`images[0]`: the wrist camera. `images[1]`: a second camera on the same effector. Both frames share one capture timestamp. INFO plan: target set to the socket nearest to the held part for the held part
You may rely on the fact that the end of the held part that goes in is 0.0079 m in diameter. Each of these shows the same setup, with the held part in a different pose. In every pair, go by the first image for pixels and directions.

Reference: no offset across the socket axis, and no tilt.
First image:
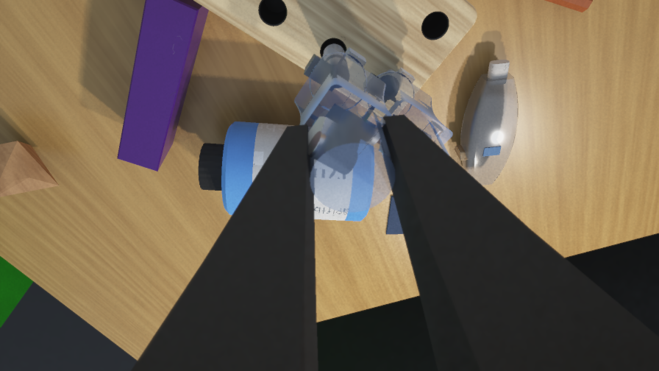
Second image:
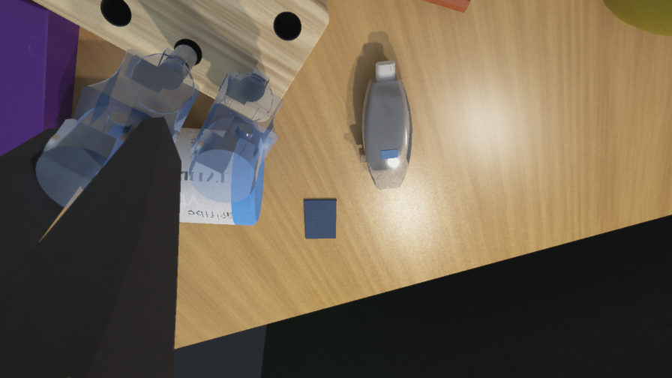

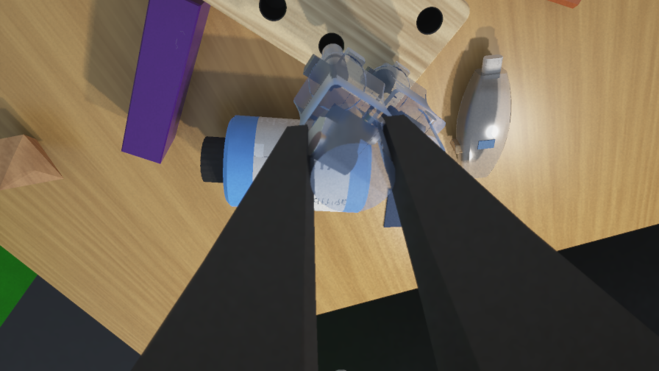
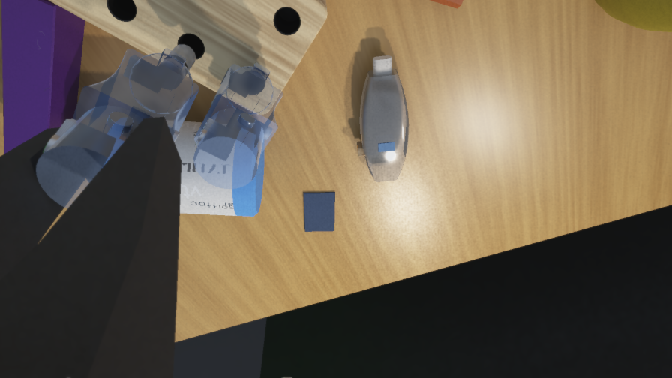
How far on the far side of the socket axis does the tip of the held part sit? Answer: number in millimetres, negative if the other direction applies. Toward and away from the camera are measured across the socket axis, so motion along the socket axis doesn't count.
0.0
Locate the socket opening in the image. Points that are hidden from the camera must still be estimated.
(331, 46)
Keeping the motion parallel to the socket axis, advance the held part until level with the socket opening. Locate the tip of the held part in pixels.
(331, 46)

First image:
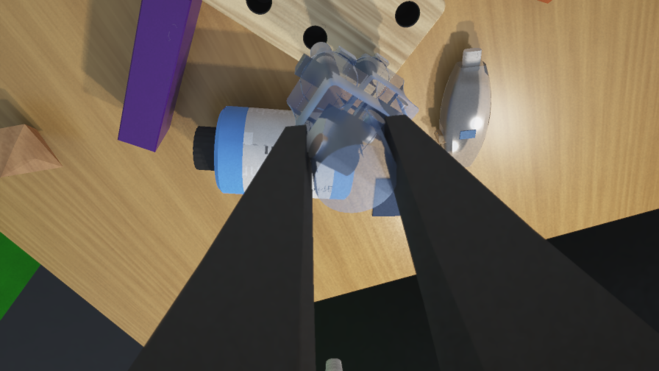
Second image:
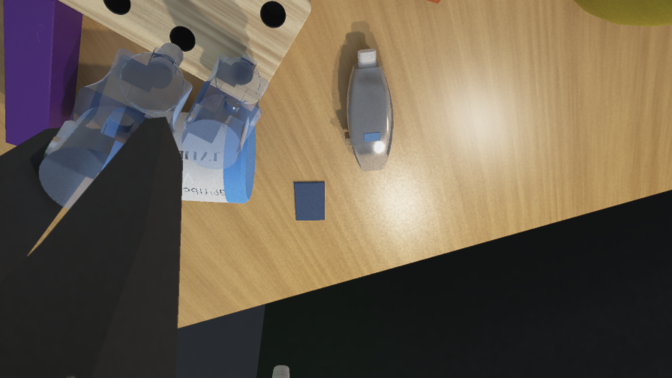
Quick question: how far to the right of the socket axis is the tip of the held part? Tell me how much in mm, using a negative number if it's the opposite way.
1.9
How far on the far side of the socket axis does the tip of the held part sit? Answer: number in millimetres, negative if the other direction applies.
-0.8
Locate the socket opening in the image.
(315, 38)
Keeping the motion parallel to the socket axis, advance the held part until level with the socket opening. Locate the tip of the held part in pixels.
(319, 36)
